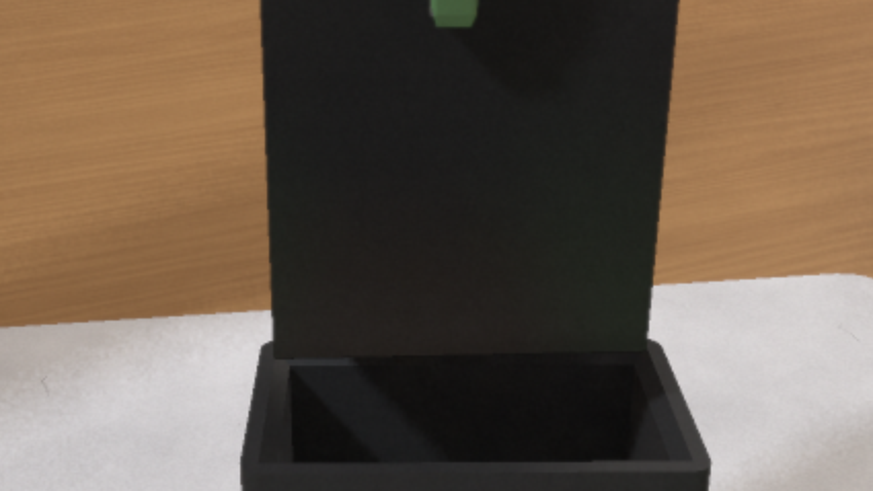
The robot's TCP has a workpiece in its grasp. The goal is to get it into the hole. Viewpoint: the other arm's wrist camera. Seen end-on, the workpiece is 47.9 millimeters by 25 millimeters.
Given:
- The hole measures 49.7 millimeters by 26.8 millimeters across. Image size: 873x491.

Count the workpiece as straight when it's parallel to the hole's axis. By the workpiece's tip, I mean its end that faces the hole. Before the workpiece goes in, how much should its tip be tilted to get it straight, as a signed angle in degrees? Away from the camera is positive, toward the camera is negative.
-3°

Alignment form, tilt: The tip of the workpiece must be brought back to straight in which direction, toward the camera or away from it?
The tip must be brought back 3° toward the camera.

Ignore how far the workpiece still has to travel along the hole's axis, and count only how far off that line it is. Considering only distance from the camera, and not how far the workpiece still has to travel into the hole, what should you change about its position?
Move it closer to the camera

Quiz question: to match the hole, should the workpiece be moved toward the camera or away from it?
Toward it

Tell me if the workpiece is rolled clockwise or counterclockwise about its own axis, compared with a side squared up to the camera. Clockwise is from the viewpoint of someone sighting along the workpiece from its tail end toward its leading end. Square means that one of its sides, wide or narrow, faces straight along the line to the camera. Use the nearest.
counterclockwise

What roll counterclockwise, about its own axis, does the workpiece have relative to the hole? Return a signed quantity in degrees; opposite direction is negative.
2

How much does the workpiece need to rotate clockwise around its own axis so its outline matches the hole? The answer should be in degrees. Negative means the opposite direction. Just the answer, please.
2

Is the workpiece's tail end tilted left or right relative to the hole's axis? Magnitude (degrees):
0°

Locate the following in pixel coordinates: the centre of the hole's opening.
x=468, y=399

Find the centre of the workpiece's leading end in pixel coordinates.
x=452, y=309

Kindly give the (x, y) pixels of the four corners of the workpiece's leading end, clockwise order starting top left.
x=279, y=270, x=608, y=265, x=646, y=353, x=273, y=361

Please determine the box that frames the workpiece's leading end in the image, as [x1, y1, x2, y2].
[273, 265, 646, 361]

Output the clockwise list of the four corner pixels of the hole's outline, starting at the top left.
x=289, y=353, x=634, y=351, x=673, y=452, x=275, y=454

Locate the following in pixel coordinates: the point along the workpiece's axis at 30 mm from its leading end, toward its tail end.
x=457, y=102

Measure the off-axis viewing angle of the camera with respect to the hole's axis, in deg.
60°

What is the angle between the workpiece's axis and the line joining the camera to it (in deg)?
61°

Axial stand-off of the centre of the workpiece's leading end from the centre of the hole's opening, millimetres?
9.8 mm

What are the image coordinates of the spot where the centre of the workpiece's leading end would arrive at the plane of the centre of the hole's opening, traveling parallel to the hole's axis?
x=451, y=373

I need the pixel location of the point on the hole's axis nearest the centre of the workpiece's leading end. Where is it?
x=469, y=334
